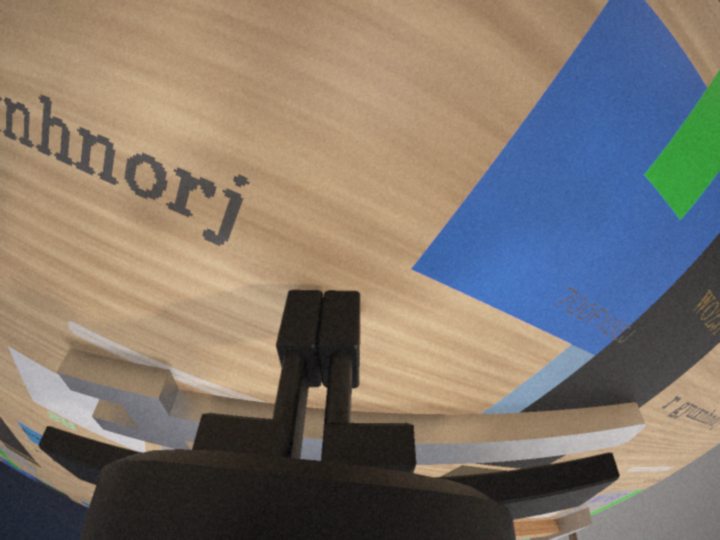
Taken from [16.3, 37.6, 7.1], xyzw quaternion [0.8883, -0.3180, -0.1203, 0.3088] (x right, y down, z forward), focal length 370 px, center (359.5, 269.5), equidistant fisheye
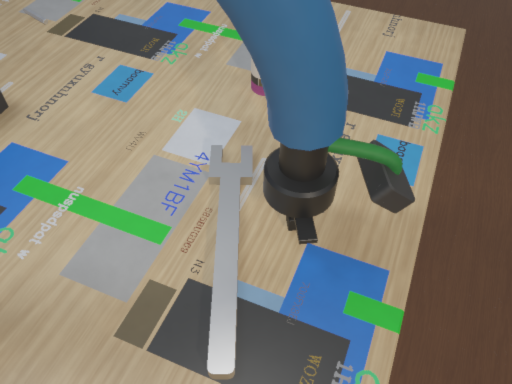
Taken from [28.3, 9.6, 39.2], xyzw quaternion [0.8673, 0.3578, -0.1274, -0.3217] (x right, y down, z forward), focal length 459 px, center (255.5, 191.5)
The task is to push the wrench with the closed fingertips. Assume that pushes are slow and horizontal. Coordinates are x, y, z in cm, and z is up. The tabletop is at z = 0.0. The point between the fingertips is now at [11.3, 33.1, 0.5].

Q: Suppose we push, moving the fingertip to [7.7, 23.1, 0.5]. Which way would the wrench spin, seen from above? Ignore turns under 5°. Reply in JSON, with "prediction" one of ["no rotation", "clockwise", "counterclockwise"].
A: {"prediction": "clockwise"}

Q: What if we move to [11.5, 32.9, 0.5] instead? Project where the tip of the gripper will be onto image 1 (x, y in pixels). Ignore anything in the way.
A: [335, 311]

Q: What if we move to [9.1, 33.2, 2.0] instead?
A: [257, 386]

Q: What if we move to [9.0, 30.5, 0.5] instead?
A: [329, 387]

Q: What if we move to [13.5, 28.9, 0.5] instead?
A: [477, 355]

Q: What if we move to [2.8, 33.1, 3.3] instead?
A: [154, 463]
